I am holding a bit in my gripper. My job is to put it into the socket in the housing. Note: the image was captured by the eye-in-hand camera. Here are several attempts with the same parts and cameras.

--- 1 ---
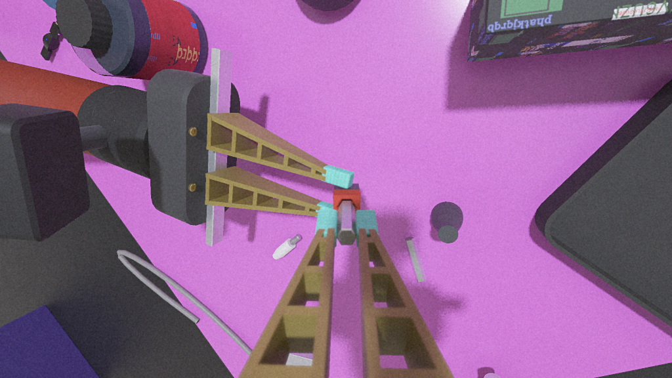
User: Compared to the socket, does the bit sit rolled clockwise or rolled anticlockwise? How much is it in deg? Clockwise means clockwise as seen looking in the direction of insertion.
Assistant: 0 degrees
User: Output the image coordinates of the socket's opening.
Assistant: (346, 207)
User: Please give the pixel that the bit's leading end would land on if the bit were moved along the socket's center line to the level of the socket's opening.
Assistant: (346, 207)

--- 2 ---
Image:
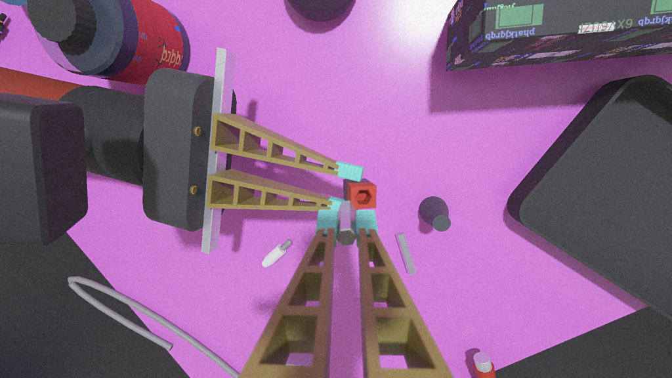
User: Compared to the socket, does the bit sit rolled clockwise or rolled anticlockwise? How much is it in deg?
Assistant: Anticlockwise, 8 degrees
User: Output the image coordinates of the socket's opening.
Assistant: (363, 197)
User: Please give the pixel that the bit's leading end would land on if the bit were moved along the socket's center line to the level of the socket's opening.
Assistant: (343, 203)

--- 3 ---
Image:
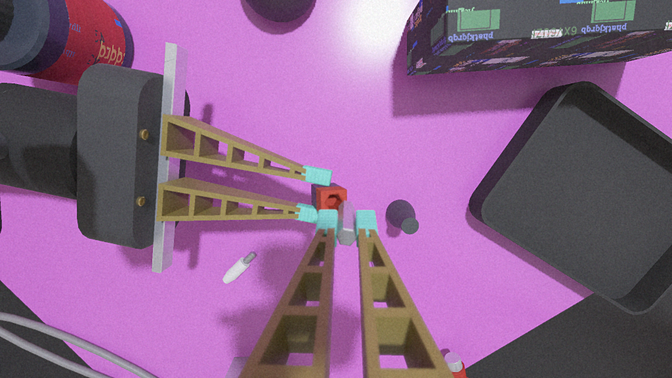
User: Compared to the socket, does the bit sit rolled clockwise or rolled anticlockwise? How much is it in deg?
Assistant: Clockwise, 11 degrees
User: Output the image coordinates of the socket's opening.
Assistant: (334, 202)
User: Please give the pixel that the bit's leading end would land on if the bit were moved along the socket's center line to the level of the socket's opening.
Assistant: (344, 205)

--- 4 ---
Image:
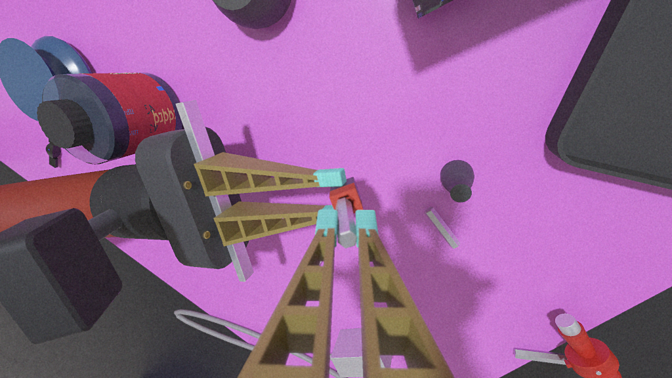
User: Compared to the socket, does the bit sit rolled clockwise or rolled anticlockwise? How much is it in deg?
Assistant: Clockwise, 2 degrees
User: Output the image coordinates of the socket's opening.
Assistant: (346, 203)
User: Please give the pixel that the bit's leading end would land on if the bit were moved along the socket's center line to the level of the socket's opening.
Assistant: (343, 204)

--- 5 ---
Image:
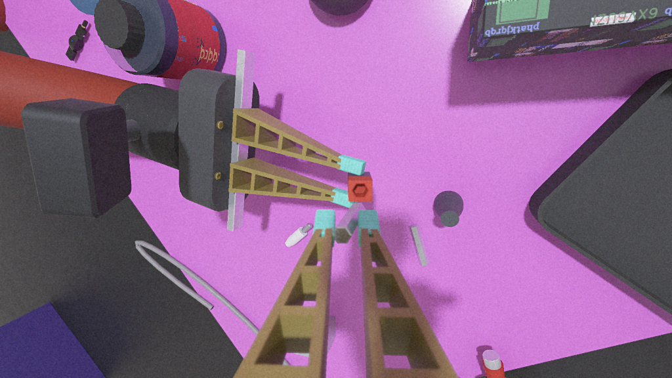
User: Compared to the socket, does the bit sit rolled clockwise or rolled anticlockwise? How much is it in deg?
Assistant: Anticlockwise, 4 degrees
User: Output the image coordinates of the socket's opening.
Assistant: (360, 191)
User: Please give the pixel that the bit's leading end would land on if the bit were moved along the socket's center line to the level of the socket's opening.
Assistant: (356, 196)

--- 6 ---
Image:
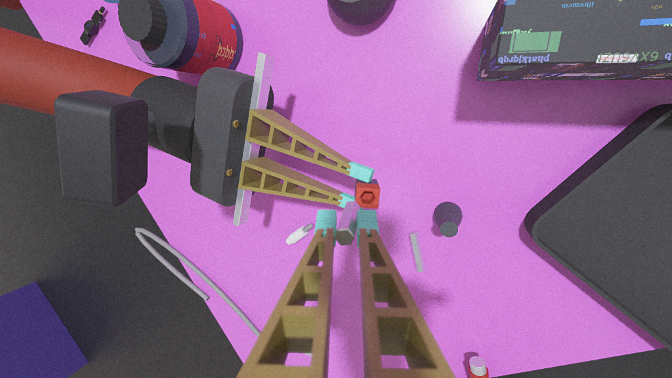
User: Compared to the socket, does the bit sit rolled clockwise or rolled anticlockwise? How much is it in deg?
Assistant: Anticlockwise, 12 degrees
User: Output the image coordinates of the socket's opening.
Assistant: (367, 198)
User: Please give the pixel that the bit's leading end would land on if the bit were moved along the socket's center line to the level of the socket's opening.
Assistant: (351, 192)

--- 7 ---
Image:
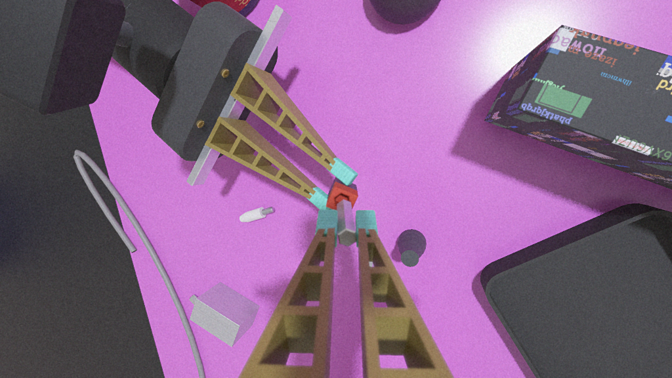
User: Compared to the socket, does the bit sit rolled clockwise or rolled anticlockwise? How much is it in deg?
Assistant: Anticlockwise, 2 degrees
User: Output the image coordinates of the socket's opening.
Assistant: (342, 201)
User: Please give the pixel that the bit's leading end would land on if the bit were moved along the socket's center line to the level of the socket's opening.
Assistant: (344, 200)

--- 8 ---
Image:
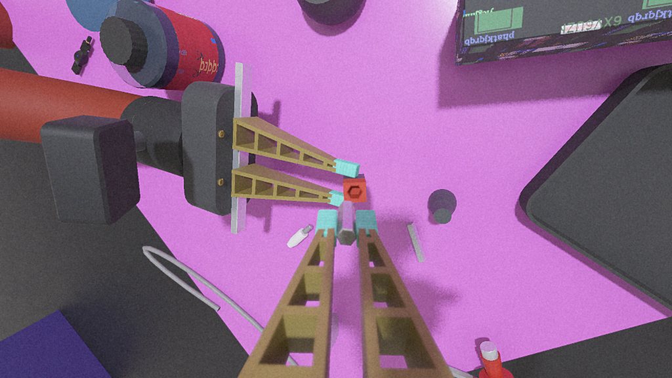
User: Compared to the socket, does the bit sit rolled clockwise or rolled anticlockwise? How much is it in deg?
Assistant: Clockwise, 8 degrees
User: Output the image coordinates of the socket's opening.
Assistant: (354, 192)
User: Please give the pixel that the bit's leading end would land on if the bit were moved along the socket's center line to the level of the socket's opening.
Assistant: (346, 191)
